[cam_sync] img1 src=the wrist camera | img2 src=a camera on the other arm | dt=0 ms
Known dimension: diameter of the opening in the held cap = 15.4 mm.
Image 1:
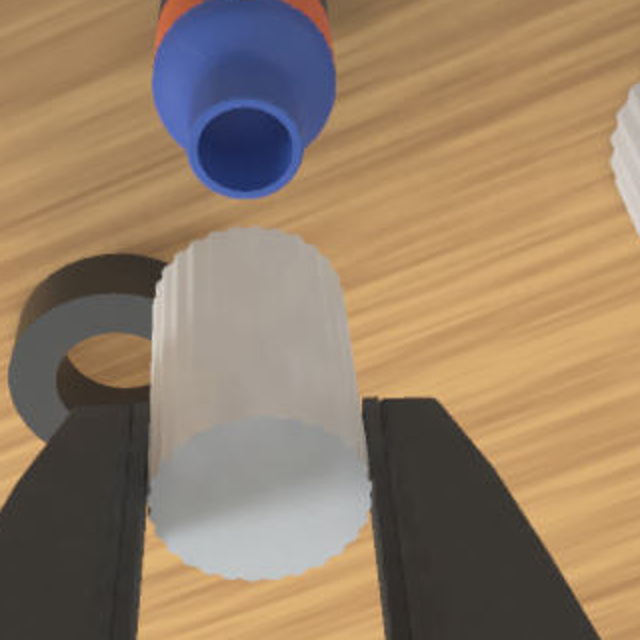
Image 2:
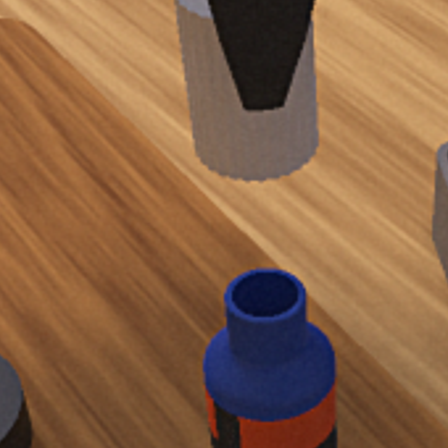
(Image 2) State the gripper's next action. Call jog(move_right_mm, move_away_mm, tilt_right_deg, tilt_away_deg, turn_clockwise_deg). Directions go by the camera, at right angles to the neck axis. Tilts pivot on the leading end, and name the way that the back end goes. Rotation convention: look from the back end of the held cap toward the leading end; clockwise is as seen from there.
jog(-0.1, 0.2, 1, 2, 0)
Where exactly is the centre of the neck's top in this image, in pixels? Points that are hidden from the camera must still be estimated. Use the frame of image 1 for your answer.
(245, 150)
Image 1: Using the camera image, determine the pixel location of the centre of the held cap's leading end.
(249, 305)
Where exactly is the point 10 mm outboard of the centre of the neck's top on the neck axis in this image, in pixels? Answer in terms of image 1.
(245, 190)
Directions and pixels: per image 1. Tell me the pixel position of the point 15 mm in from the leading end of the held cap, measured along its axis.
(254, 398)
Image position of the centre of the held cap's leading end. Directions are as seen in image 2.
(256, 141)
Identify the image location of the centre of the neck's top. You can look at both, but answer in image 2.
(265, 294)
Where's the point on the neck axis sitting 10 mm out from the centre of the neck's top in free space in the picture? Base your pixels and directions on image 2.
(262, 252)
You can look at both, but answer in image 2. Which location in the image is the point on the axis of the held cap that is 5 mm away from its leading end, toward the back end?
(254, 116)
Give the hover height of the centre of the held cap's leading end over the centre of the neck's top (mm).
33.9
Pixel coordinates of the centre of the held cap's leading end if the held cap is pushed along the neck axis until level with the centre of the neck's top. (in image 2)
(266, 294)
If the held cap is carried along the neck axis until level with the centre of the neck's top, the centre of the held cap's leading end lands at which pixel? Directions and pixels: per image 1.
(247, 149)
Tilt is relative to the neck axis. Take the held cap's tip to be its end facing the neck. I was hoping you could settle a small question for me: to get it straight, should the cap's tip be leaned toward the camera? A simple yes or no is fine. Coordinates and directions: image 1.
No
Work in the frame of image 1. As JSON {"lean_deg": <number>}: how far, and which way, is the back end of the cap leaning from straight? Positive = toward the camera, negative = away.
{"lean_deg": -2}
